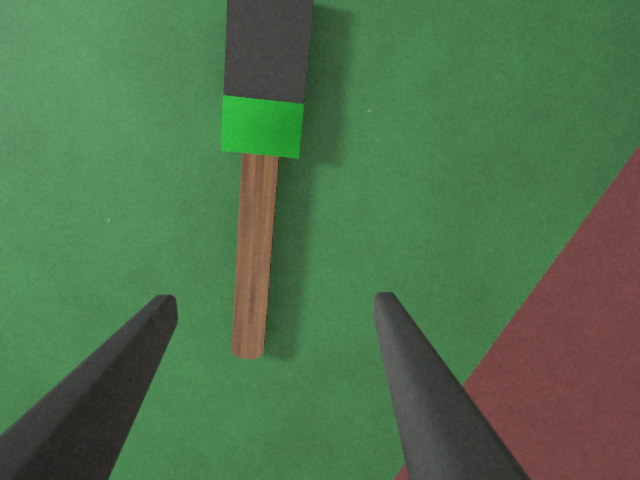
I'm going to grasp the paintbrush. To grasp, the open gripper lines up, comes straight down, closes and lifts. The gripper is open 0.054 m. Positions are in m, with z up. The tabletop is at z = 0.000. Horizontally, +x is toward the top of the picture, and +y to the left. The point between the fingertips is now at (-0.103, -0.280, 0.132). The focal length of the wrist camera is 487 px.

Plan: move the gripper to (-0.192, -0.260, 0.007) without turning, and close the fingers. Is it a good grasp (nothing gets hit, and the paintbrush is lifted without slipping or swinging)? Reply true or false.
true
